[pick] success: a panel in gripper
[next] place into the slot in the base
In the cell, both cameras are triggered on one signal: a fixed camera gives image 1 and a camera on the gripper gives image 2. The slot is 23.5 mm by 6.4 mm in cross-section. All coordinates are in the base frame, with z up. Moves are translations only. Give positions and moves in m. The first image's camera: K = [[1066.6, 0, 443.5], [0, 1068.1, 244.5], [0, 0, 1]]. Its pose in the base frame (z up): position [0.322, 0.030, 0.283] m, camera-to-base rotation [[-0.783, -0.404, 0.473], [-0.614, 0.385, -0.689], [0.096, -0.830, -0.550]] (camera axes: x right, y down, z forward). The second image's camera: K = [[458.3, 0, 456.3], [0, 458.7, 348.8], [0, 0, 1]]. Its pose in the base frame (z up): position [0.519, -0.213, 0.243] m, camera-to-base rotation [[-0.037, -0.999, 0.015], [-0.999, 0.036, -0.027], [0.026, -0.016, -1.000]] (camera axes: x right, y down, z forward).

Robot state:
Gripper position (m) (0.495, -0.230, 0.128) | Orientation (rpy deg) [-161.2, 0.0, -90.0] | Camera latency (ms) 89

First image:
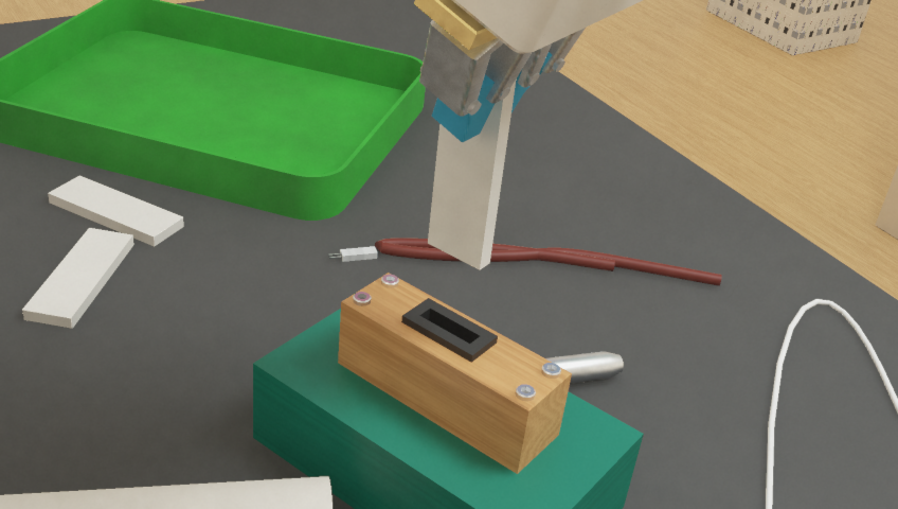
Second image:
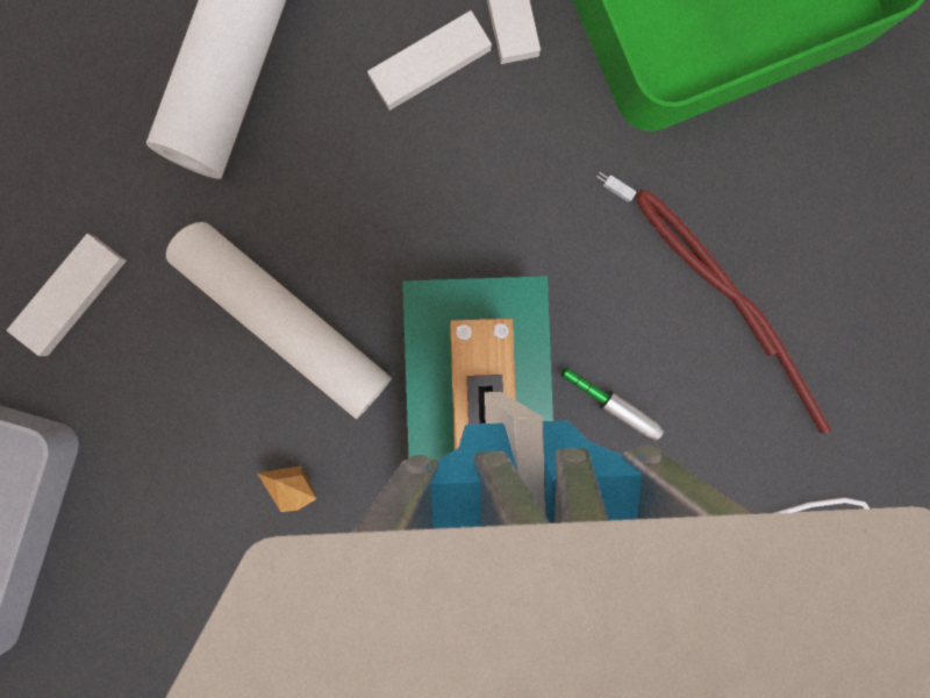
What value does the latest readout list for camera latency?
89 ms

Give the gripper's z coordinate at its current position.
0.128

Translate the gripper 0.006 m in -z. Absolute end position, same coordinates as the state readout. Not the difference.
(0.495, -0.230, 0.122)
